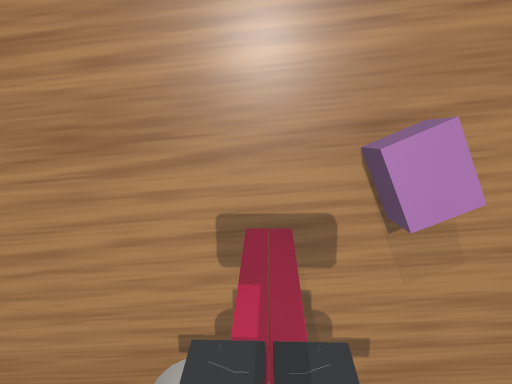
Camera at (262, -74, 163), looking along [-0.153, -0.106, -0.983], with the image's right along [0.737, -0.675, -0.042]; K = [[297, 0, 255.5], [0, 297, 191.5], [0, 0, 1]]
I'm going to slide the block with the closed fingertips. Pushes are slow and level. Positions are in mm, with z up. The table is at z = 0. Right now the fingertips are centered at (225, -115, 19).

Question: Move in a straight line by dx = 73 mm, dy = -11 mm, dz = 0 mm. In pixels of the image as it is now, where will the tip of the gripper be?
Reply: (399, 166)

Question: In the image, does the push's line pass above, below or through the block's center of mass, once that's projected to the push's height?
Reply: Above it

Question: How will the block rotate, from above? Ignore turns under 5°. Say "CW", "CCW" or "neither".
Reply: CW
